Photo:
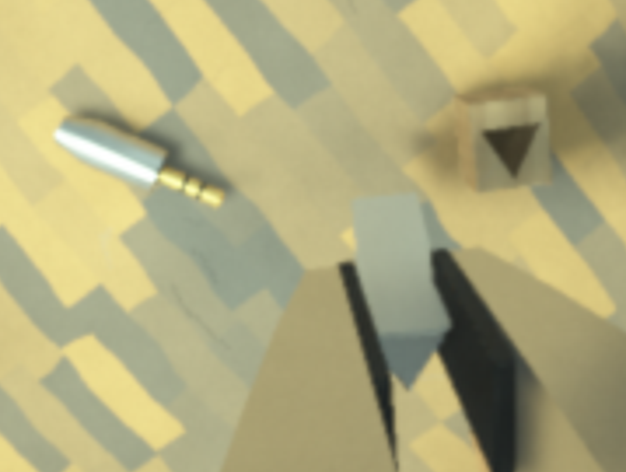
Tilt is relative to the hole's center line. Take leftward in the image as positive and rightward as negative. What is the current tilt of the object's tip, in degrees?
-2°
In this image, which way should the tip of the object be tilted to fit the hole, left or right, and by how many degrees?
Left, 2 degrees
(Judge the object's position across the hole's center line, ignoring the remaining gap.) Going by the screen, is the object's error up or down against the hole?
The error is down on the screen.
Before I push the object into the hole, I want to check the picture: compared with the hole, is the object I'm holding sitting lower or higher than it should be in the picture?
lower
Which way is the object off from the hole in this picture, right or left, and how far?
Left, 26 mm
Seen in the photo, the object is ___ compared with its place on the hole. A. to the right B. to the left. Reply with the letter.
B
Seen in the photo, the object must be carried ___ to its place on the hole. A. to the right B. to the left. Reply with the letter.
A
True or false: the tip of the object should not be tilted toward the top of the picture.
True
